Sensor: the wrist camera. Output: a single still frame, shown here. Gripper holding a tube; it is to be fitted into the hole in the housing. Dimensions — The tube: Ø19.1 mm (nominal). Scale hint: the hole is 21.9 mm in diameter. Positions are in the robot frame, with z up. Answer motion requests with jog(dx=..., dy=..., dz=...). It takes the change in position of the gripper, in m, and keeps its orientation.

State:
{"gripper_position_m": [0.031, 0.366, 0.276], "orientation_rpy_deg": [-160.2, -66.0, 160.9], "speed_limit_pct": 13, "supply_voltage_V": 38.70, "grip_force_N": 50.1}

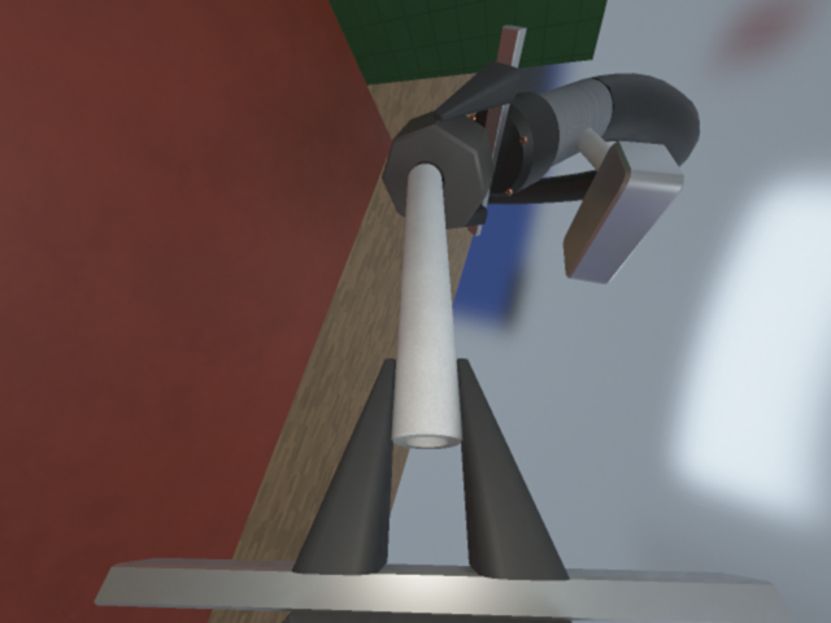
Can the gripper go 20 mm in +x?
jog(dx=0.020, dy=0.000, dz=0.000)
